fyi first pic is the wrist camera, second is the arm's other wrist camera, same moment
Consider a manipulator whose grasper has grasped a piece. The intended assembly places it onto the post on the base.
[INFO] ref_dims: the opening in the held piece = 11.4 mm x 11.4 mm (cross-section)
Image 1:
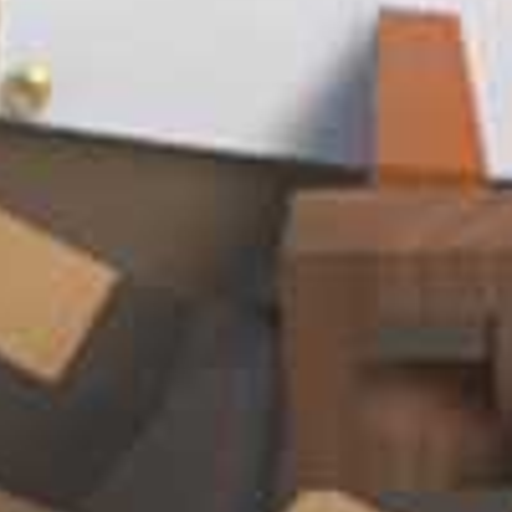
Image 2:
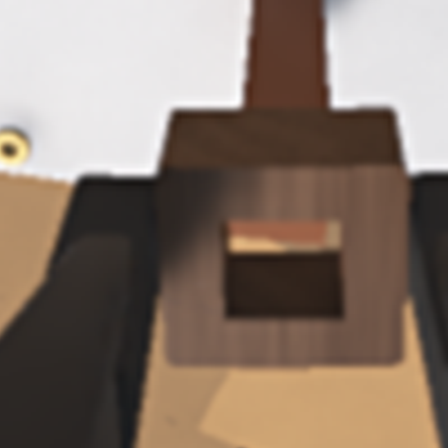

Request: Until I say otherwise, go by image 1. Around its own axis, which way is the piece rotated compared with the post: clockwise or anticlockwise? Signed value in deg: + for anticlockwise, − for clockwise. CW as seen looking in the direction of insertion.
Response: 7

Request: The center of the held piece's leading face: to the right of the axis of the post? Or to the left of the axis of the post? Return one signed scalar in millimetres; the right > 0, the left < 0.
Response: -0.7

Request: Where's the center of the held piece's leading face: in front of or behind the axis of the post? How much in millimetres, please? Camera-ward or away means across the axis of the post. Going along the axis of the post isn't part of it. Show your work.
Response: Image 1: leading end at (423, 304), post at (425, 220)
Image 2: leading end at (284, 204), post at (280, 200)
Let g be the gap along the axis, d the offset away from image 1's camera, and s the offset to the right in image 1
s ≈ -0.7 mm
In image 1 it looks 7.8 mm out along the axis: 0.38 g + 0.93 d + 0.01 s = 7.8
In image 2 it looks 0.4 mm out along the axis: 0.48 g - 0.88 d + 0.06 s = 0.4
Solving: g = 9.3 mm, d = 4.6 mm
Answer: 4.6 mm behind
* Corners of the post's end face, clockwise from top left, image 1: (373, 162), (489, 173), (476, 276), (362, 266)
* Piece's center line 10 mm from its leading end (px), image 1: (425, 353)
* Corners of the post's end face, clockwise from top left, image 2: (236, 153), (335, 163), (324, 245), (227, 236)
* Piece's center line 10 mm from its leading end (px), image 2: (283, 251)
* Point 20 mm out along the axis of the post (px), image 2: (278, 294)
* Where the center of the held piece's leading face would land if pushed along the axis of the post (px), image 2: (284, 165)
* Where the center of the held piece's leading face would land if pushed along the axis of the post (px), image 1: (421, 264)

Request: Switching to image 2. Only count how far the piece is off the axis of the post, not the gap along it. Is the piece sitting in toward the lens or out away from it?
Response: in

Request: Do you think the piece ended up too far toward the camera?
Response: Yes
